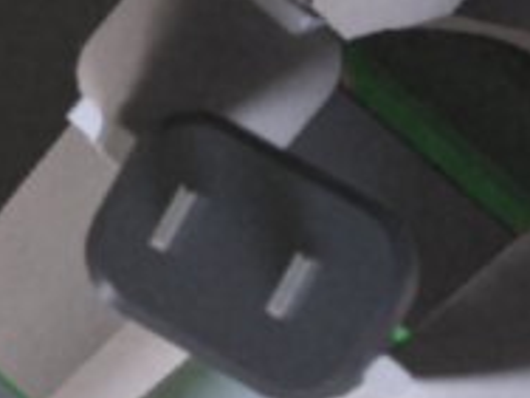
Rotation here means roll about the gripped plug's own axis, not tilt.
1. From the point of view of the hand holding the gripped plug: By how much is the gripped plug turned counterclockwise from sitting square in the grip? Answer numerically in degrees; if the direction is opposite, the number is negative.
-11
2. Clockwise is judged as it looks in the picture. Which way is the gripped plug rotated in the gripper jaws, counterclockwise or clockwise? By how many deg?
Counterclockwise, 11 degrees
